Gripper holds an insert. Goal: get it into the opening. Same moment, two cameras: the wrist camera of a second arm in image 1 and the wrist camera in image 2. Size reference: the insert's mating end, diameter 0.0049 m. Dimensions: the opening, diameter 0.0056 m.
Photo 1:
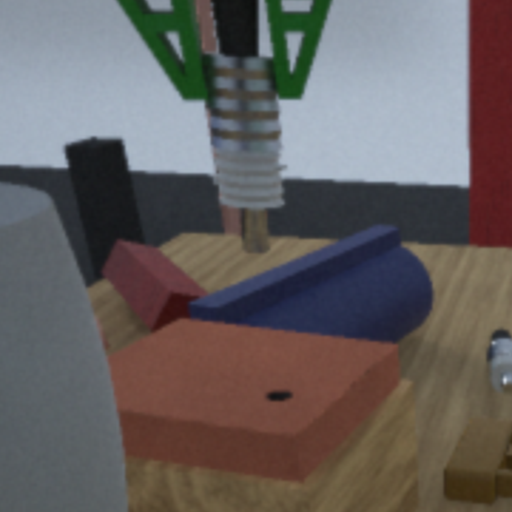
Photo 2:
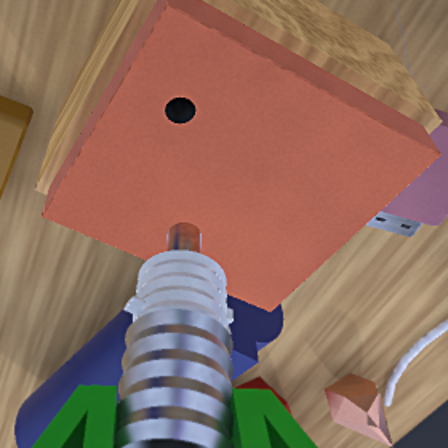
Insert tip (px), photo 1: [256, 250]
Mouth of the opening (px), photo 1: [279, 395]
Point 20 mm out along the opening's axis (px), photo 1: [266, 302]
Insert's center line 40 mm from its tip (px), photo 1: [235, 11]
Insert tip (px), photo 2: [184, 234]
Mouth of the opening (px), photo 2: [180, 110]
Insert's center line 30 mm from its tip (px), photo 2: [173, 435]
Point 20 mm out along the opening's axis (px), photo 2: [181, 177]
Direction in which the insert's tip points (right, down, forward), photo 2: [0.09, -0.60, 0.79]
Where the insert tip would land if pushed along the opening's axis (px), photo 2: [182, 125]
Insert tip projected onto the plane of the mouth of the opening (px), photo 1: [276, 390]

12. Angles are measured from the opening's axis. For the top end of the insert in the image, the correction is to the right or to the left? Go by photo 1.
left

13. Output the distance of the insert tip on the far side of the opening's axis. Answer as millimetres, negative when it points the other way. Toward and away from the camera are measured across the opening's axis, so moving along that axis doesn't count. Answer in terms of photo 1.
3.2

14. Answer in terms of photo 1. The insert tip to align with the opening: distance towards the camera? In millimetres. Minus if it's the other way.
3.2

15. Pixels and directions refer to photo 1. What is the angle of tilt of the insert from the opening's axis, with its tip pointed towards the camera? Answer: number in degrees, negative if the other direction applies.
0

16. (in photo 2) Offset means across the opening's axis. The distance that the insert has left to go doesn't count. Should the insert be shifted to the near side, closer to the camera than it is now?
Yes

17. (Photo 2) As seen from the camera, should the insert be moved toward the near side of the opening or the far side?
near
